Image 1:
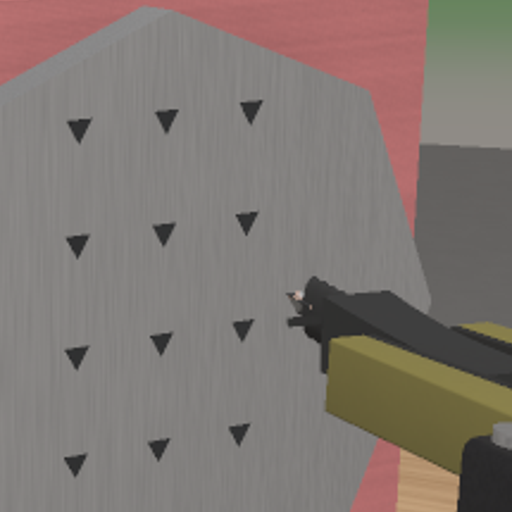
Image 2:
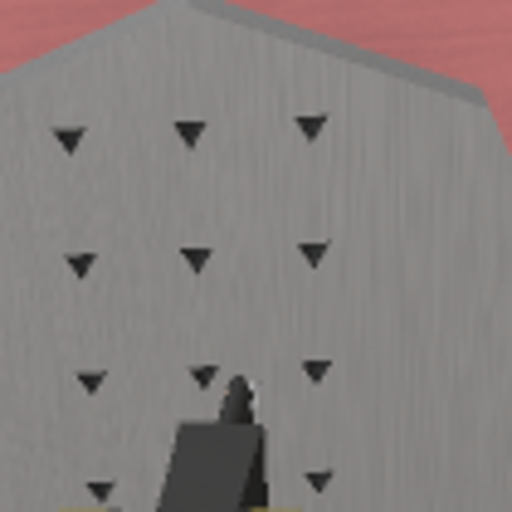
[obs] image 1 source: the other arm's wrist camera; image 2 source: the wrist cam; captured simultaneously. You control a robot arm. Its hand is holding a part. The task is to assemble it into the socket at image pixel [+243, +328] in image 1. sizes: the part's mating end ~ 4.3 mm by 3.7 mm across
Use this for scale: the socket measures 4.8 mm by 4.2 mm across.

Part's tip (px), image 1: (297, 299)
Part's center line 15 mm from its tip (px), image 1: (345, 326)
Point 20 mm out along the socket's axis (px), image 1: (316, 360)
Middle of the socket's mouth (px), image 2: (316, 369)
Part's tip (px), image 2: (246, 389)
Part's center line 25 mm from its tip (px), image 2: (213, 498)
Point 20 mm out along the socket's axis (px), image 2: (327, 442)
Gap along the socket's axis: 28.7 mm
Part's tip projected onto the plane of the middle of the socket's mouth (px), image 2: (238, 288)
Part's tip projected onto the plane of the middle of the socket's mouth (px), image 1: (192, 257)
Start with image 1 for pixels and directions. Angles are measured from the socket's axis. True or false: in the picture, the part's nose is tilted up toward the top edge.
True
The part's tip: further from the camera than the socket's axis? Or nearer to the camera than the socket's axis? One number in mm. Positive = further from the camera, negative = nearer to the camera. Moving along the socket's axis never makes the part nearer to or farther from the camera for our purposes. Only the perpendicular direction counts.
-16.7
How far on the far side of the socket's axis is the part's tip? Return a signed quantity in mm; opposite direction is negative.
-16.7
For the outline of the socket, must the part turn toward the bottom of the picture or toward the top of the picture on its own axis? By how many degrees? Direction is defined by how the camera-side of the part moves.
Hard to tell from this view: somewhere between 8° up and 21° down. I'd look again from closer, or from another side.
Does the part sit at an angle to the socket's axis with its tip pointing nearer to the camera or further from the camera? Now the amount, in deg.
Further, 10°
